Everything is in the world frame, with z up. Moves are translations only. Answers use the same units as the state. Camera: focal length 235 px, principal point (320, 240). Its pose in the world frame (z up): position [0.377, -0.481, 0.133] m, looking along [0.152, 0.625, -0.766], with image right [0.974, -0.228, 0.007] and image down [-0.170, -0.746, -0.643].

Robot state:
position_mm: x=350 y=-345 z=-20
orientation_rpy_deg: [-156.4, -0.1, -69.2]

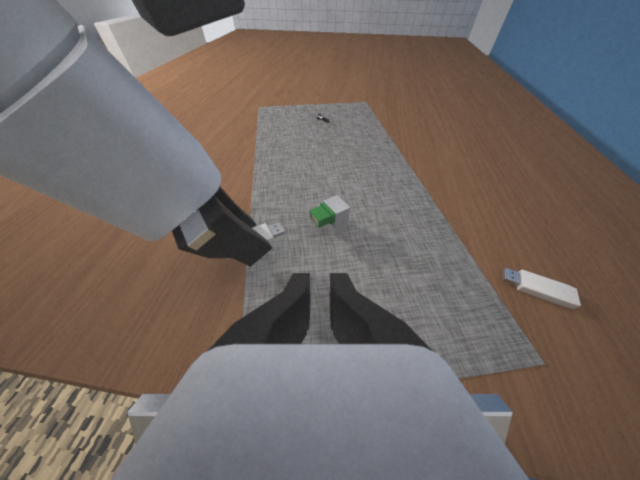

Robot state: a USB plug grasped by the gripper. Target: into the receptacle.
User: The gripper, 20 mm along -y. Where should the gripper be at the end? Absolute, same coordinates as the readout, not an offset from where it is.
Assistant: x=350 y=-365 z=-20
